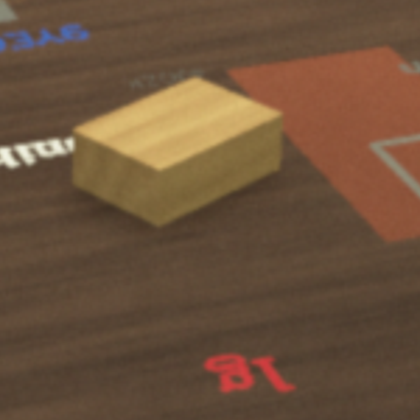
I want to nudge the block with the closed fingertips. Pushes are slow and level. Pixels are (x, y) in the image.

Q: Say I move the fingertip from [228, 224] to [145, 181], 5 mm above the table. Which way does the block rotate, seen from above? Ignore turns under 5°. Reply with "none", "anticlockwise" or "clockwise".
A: clockwise
